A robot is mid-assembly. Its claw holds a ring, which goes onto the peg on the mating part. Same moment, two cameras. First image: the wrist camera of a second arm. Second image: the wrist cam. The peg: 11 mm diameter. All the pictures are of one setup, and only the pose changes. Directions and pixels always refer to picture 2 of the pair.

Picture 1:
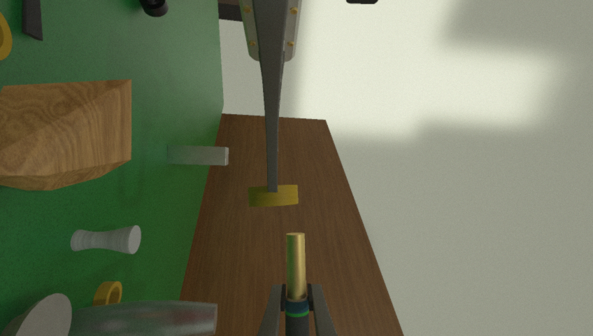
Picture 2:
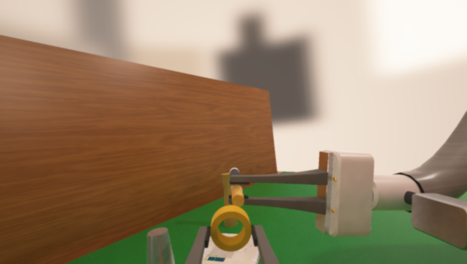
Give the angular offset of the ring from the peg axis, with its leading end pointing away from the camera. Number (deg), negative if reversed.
-2
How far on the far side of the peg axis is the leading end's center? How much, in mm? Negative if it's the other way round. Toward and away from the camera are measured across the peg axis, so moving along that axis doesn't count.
12
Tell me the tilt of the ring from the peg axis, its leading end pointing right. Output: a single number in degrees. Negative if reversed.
-1

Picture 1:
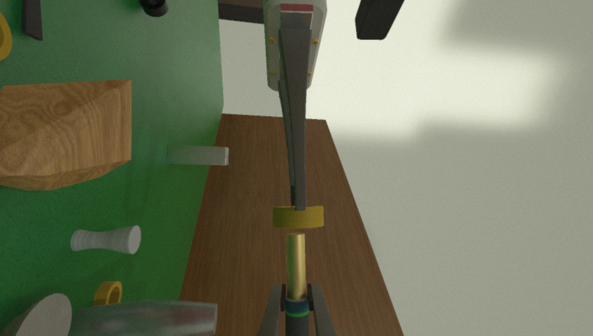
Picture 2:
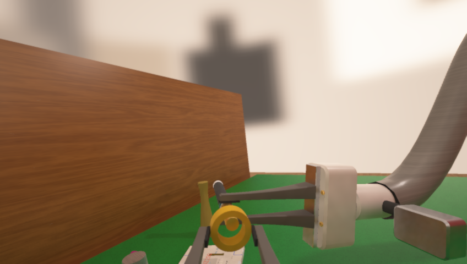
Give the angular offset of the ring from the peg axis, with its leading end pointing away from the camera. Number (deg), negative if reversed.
0
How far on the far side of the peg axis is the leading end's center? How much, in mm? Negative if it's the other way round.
-3
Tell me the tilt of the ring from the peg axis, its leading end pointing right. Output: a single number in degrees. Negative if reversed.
0

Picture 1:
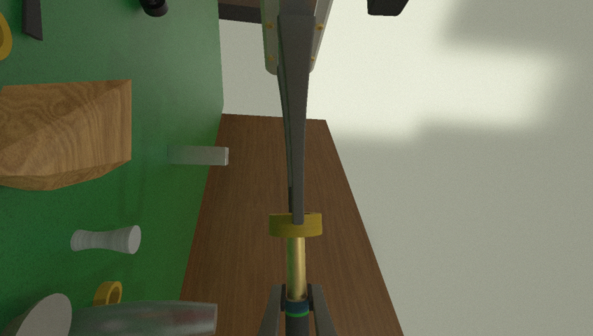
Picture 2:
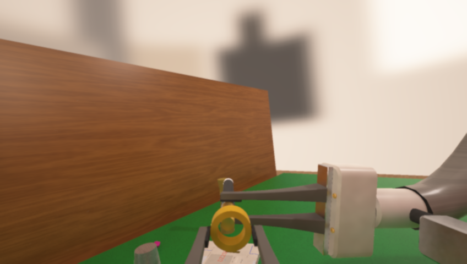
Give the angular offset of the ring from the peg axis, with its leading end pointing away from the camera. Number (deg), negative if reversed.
0
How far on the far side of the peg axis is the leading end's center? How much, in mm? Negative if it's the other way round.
0
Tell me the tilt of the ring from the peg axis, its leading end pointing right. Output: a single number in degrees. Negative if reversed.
0

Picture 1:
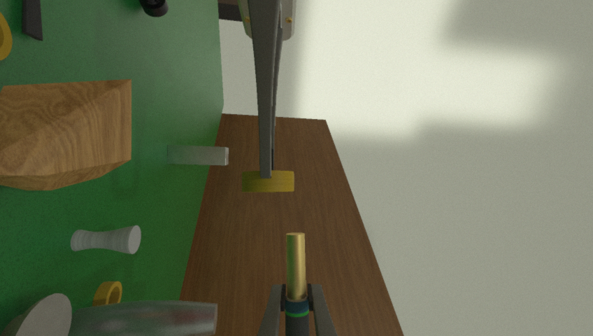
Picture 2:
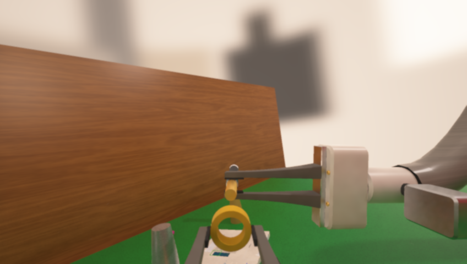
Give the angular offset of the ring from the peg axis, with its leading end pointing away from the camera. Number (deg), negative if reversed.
1
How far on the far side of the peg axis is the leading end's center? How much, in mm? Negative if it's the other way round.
15
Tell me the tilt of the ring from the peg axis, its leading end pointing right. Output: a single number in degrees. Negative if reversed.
-3

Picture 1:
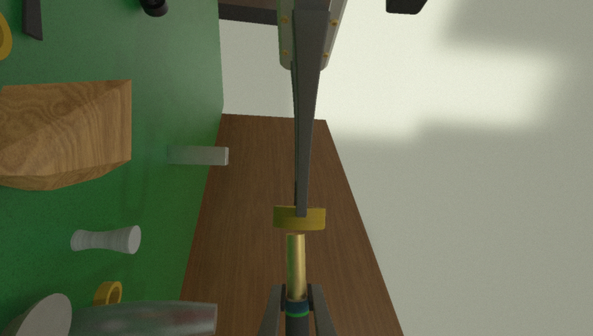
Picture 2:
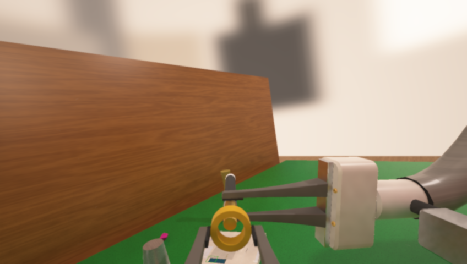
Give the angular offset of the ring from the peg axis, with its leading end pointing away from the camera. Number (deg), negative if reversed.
4
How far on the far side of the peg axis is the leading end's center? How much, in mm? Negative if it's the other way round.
-2
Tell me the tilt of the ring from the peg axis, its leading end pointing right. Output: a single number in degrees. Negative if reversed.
-1
